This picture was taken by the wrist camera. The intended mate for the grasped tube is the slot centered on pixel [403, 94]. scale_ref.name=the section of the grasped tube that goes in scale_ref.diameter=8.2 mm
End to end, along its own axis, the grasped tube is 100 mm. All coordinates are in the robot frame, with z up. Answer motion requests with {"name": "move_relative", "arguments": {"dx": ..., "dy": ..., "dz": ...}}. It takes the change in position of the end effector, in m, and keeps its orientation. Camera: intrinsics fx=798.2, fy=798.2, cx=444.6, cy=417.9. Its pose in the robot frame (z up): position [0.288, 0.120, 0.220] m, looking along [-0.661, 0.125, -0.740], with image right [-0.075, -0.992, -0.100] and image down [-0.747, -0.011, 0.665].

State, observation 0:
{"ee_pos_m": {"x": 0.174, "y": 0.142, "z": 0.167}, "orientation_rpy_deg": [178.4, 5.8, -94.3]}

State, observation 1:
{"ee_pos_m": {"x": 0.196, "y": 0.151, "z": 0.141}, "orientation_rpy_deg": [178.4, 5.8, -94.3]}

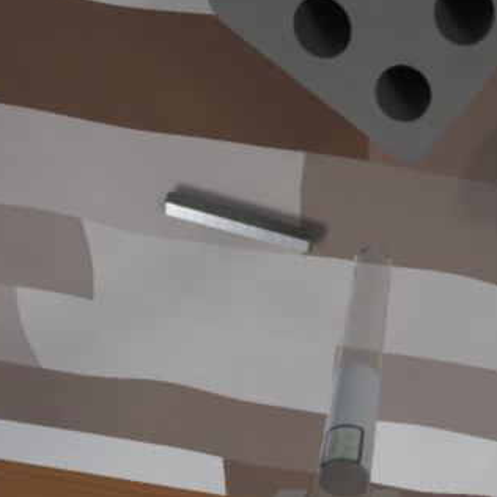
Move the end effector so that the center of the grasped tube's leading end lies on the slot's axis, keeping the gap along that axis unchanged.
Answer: {"name": "move_relative", "arguments": {"dx": 0.030, "dy": -0.008, "dz": 0.000}}

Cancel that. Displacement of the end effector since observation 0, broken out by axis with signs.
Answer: {"x": 0.022, "y": 0.009, "z": -0.026}

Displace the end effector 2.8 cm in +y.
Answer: {"name": "move_relative", "arguments": {"dx": 0.000, "dy": 0.028, "dz": 0.000}}
